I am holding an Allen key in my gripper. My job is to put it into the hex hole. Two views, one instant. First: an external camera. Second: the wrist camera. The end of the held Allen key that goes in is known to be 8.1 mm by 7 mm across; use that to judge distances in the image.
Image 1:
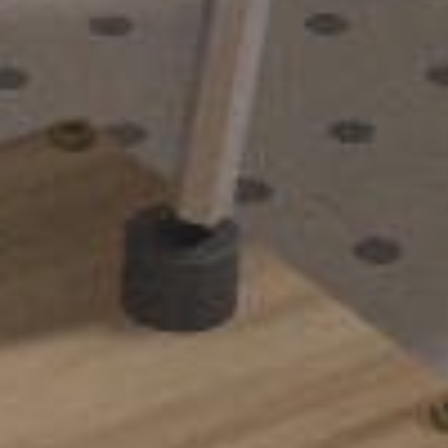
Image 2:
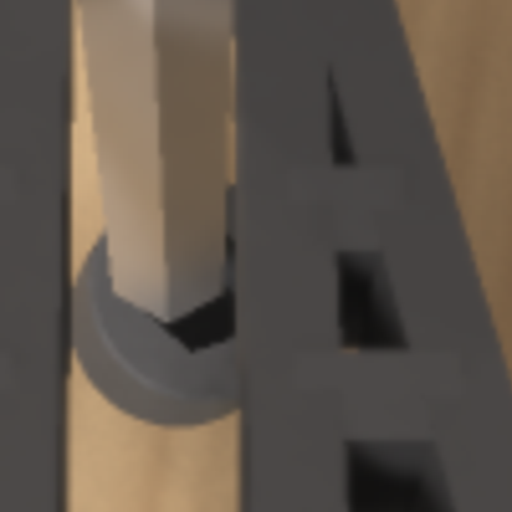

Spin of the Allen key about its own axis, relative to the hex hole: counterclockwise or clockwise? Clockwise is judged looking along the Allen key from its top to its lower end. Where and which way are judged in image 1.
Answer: counterclockwise

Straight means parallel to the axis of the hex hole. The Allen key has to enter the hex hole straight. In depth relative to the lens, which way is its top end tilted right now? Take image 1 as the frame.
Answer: Toward the lens

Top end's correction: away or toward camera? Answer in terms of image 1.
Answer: away

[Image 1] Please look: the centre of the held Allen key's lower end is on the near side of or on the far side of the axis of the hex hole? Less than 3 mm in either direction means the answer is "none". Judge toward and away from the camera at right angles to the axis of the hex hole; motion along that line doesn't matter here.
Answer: none

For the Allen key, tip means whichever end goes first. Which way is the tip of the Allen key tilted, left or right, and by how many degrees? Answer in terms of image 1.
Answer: Left, 6 degrees
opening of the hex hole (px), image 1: [182, 231]
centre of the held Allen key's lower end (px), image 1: [199, 209]
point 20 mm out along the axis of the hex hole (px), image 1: [188, 93]
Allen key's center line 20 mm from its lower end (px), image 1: [221, 83]
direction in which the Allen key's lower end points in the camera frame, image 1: [-0.12, 0.67, 0.74]
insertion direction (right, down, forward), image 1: [-0.02, 0.78, 0.63]
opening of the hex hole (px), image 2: [202, 287]
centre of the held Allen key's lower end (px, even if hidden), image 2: [168, 264]
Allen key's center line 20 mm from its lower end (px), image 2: [164, 172]
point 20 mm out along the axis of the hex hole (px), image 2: [262, 216]
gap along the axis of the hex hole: 5 mm
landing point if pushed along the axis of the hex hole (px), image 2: [156, 279]
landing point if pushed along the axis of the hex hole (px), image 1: [197, 241]
